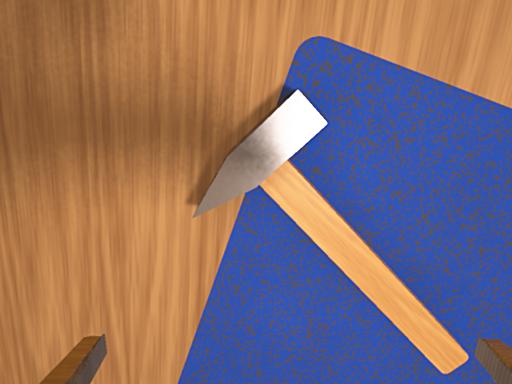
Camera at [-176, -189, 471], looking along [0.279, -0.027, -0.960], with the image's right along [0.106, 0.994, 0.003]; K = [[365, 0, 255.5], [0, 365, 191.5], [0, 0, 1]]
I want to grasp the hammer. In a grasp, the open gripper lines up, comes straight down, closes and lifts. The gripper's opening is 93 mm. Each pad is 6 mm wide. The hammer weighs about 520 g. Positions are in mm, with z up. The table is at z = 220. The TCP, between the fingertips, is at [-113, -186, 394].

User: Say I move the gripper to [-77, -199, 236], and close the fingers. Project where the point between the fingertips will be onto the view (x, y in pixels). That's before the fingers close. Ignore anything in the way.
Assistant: [255, 234]

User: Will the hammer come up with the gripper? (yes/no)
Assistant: no

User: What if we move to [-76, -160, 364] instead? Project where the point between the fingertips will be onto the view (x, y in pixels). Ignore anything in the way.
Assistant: [364, 368]

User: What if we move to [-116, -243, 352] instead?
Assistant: [125, 273]

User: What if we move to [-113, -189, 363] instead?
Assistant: [275, 283]

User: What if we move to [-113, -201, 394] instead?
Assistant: [232, 350]

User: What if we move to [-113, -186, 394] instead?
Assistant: [291, 344]
